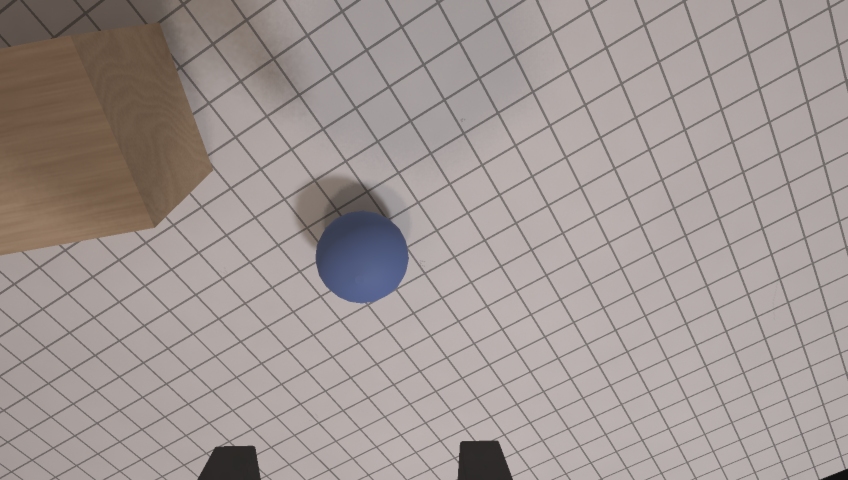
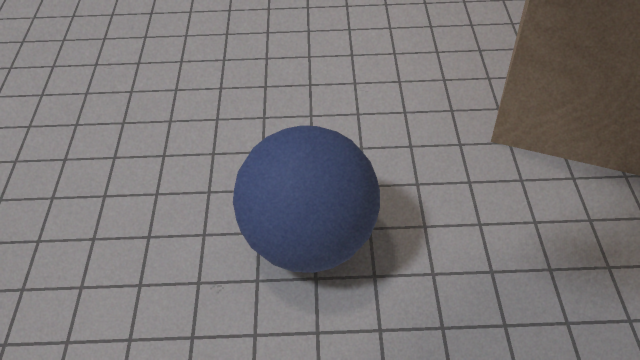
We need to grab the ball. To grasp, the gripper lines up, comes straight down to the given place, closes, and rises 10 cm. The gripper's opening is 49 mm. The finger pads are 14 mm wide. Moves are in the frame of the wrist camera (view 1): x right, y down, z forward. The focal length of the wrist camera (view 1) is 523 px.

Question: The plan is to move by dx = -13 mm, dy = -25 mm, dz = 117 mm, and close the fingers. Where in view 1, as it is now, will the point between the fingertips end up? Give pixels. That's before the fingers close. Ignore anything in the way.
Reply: (363, 304)

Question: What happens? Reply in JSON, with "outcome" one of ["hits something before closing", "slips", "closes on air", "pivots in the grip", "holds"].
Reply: {"outcome": "slips"}

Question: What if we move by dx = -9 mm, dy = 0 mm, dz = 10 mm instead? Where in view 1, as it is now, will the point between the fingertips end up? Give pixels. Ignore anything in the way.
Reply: (328, 448)

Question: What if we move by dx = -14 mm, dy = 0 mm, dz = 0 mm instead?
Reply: (304, 464)

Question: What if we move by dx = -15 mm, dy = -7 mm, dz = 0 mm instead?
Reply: (297, 435)

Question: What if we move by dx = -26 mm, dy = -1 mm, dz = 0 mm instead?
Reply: (254, 459)

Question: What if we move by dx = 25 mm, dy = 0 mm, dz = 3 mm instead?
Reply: (459, 459)
